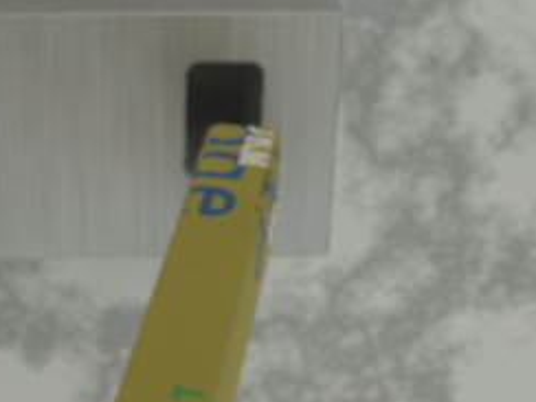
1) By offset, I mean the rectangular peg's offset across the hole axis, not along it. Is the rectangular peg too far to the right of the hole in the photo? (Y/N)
Y
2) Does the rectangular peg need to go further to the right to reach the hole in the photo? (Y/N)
N
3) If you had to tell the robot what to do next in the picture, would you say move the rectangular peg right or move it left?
I'd say move it left.
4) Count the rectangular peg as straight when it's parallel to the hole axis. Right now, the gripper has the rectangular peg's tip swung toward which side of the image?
Right
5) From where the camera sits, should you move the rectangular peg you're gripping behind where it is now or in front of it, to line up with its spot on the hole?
In front
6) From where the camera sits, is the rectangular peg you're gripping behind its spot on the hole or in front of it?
Behind
